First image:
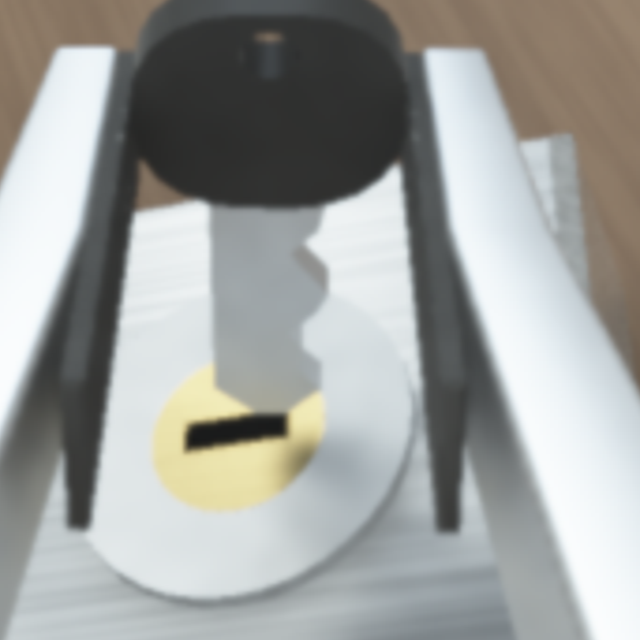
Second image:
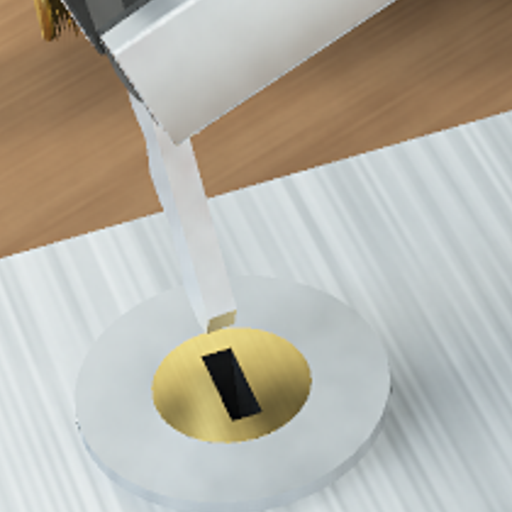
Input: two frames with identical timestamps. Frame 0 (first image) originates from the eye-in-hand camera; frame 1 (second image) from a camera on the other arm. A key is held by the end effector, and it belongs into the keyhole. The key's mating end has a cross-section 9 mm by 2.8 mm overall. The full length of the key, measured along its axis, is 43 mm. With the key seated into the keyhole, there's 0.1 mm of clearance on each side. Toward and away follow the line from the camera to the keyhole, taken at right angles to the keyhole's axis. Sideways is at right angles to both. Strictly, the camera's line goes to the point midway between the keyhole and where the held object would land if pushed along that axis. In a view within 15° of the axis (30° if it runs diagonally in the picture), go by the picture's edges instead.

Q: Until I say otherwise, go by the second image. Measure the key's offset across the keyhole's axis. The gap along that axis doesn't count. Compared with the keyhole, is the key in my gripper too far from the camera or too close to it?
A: It's too far from the camera.
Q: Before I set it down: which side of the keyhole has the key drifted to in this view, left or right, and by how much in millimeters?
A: Left, 0.7 millimeters
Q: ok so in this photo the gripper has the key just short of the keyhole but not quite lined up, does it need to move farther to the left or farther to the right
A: farther to the right
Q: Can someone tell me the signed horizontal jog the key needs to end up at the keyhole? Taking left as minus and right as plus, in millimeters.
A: +0.7 mm
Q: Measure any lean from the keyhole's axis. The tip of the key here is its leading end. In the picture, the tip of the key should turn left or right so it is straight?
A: left
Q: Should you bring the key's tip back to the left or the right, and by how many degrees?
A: The left, 7°
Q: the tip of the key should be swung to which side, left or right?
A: left
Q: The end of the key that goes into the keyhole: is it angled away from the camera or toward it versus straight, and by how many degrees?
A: Toward the camera, 16°
